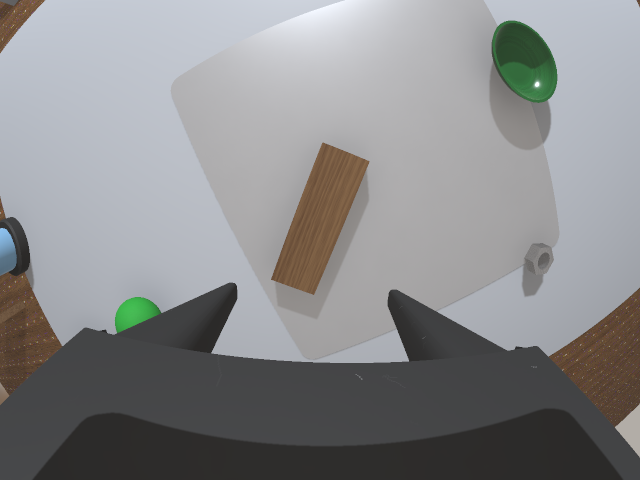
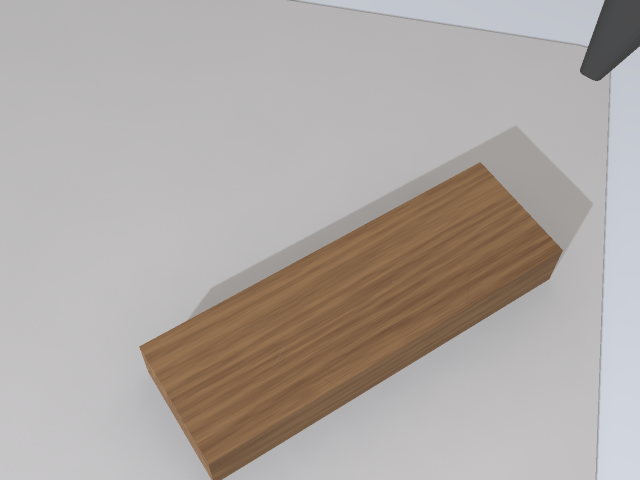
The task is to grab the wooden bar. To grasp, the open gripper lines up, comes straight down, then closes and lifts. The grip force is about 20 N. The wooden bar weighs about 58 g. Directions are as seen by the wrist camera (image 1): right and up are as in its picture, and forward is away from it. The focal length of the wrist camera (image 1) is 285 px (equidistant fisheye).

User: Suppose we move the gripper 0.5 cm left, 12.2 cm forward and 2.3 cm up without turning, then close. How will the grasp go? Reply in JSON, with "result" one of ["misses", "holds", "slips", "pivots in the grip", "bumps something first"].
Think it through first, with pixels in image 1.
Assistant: Open fingertips: [270, 241] and [349, 245]
Their height above the table: 1.1 cm
Way in: clear.
The fingers overlap it by 0.7 cm from their tips.
Width at the pads: 4.6 cm
Once gripped, the pads press on it about 20° from head-on.
Weight: about 58 g
Center of mass: [318, 220], 2.1 cm horizontally from the middle of where it's gripped
The pads can hold that.
Answer: {"result": "holds"}

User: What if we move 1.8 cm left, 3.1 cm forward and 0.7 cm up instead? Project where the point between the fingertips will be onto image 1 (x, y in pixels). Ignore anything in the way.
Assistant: [281, 273]

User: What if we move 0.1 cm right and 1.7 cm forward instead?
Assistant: [314, 289]

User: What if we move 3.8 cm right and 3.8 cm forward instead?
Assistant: [377, 282]

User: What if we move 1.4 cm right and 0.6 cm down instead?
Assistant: [342, 307]

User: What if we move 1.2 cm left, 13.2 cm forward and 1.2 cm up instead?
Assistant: [303, 254]

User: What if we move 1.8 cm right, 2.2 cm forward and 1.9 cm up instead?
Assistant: [346, 252]

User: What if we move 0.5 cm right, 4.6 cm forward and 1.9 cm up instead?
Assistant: [322, 251]

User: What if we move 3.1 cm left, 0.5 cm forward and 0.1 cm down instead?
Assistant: [250, 295]
